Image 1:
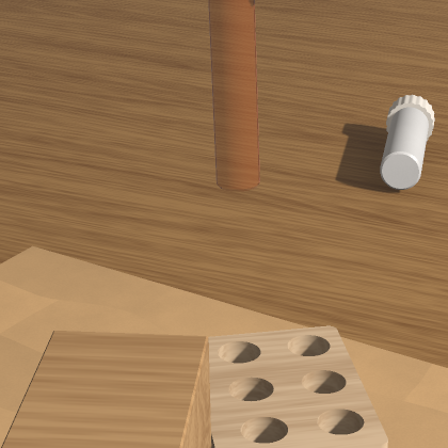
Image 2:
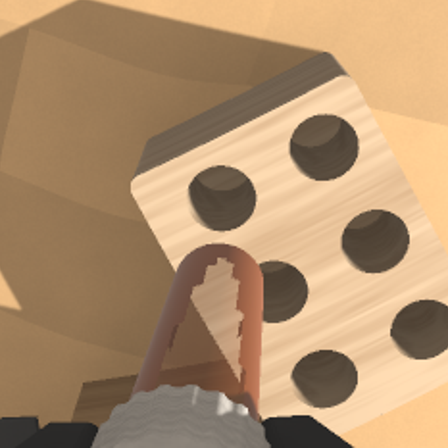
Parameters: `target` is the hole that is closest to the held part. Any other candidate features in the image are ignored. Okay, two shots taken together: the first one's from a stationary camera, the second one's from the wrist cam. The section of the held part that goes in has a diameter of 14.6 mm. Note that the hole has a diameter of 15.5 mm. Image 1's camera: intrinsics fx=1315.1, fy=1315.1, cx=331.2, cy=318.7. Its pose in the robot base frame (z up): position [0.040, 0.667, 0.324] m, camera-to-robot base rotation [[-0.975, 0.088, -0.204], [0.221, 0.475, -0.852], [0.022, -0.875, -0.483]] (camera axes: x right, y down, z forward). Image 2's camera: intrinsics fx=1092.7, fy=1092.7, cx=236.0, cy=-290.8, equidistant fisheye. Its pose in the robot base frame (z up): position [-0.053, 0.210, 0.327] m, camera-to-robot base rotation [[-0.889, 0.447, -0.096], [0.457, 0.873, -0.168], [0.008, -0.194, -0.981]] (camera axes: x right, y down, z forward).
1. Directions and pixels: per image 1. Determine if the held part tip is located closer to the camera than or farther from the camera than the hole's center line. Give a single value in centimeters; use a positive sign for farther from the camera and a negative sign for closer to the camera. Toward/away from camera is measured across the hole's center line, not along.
0.15
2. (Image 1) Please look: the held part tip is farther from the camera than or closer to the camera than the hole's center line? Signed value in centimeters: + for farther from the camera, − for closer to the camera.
0.15
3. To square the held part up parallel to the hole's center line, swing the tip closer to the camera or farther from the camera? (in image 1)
Farther
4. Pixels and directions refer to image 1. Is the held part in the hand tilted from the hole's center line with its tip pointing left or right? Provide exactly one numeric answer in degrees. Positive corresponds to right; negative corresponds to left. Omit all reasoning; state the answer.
1
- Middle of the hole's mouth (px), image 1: x=239, y=352
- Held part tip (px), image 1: x=238, y=185
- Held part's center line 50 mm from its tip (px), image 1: x=232, y=36
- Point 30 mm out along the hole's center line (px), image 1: x=238, y=277
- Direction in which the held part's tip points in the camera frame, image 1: [0.00, 0.91, 0.42]
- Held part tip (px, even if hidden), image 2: x=219, y=283
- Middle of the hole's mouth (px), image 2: x=221, y=198
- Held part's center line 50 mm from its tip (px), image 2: x=198, y=388
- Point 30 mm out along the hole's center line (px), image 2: x=220, y=236
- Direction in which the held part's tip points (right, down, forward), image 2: [0.03, 0.25, 0.97]
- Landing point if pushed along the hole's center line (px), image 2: x=221, y=191
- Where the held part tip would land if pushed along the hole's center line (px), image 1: x=240, y=349
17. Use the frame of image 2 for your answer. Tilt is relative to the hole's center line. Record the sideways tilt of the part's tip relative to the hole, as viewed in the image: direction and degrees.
Right, 2°
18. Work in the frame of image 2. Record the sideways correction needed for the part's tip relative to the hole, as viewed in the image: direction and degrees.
Left, 2°
